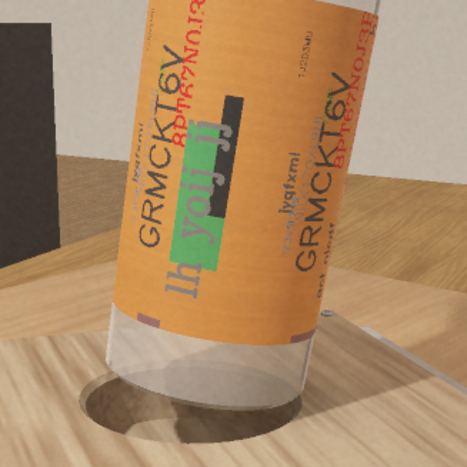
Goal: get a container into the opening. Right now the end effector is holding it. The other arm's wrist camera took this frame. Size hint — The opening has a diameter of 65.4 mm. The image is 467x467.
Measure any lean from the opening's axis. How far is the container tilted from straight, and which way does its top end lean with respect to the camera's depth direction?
2 degrees, top end away from the camera
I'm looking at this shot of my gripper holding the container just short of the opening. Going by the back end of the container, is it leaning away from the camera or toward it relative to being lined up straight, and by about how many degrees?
Away from the camera, 2°
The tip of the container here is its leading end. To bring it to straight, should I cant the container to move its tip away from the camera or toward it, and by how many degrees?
Tip away from the camera, 2°
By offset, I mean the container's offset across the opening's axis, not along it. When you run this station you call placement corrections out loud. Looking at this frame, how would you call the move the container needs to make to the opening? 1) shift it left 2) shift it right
1
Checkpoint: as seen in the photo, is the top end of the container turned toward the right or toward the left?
right
